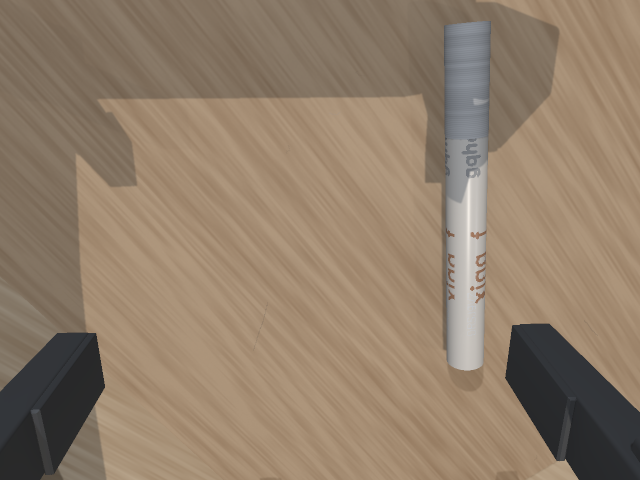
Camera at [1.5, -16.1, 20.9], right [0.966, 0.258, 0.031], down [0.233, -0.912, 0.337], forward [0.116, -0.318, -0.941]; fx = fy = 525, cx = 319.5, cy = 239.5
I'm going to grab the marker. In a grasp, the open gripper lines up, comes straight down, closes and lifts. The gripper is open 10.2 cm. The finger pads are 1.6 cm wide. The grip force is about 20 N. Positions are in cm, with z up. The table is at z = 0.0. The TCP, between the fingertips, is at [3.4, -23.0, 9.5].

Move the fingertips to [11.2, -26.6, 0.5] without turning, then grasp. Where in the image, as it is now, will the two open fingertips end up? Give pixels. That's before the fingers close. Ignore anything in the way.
[340, 352] and [565, 347]

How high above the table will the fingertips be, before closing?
0.5 cm

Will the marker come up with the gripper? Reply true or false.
true

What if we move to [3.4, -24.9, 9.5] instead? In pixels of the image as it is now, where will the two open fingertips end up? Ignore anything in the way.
[91, 422] and [480, 412]

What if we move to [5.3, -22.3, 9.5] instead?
[182, 351] and [587, 343]

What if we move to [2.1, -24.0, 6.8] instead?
[84, 329] and [423, 322]
